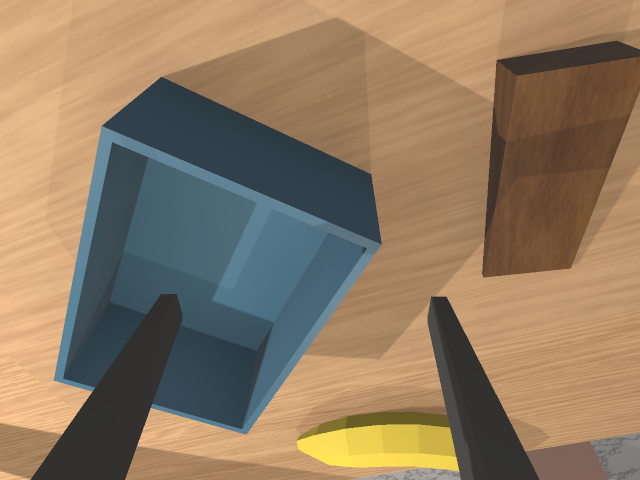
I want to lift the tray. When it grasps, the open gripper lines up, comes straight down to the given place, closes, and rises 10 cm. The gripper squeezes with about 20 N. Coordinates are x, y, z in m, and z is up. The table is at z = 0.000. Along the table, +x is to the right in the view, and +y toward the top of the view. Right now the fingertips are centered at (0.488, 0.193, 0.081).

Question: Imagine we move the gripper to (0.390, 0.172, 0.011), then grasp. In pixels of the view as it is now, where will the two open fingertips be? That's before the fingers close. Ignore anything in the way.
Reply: (37, 231) and (201, 232)

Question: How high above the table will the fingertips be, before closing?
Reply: 0.011 m

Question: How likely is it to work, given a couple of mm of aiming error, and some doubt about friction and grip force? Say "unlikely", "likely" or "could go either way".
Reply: likely
